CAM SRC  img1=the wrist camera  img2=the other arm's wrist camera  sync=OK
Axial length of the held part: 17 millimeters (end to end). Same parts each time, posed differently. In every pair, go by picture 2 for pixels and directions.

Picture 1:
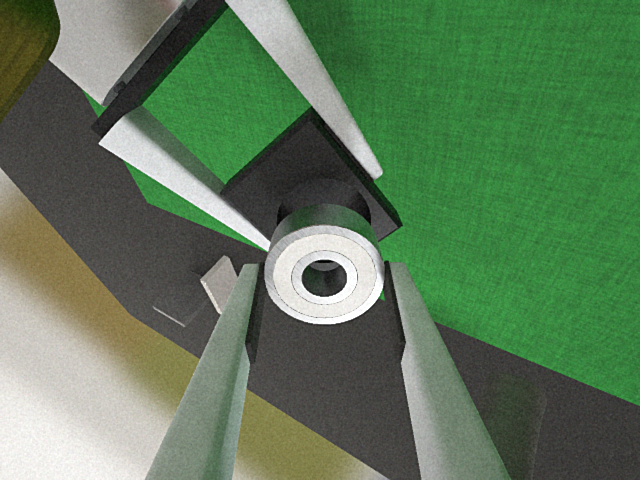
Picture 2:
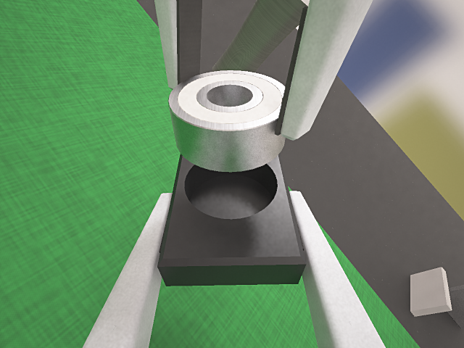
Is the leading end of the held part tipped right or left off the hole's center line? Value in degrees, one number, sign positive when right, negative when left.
0
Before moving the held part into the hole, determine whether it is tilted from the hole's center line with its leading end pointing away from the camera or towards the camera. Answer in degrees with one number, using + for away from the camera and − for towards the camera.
0
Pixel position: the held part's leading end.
(230, 134)
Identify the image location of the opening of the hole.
(230, 181)
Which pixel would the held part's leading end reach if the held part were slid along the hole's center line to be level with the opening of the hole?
(230, 181)

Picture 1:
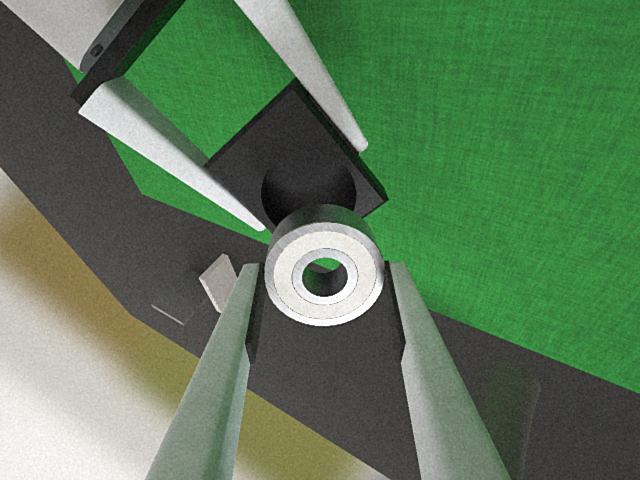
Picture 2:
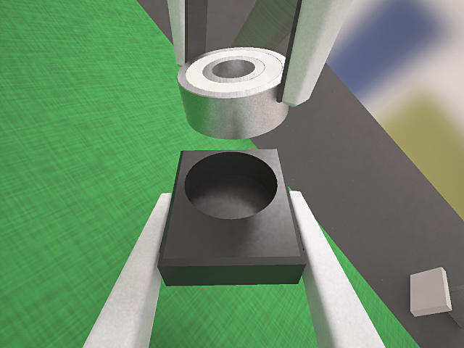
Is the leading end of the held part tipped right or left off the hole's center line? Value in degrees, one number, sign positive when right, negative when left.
4
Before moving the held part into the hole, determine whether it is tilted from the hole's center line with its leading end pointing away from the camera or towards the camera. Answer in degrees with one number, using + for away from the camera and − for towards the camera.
1
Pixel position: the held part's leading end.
(236, 108)
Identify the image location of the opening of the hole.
(230, 181)
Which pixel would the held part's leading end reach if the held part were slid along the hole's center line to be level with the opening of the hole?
(236, 162)

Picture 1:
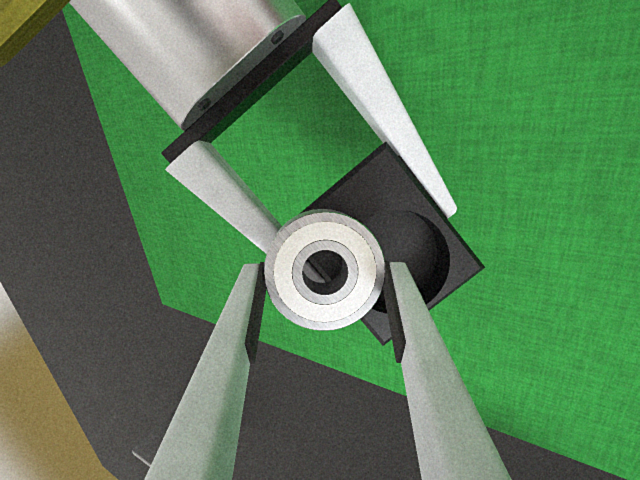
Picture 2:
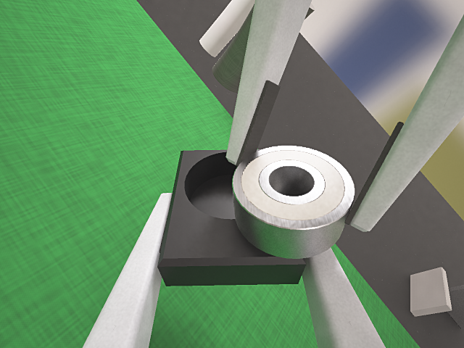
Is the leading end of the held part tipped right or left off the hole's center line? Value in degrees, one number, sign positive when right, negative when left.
3
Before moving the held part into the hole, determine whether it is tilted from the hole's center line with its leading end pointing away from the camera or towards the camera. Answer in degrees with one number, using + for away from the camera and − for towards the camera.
-2
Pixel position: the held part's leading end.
(287, 210)
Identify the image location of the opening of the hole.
(230, 181)
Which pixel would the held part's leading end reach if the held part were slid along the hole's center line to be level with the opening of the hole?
(286, 214)
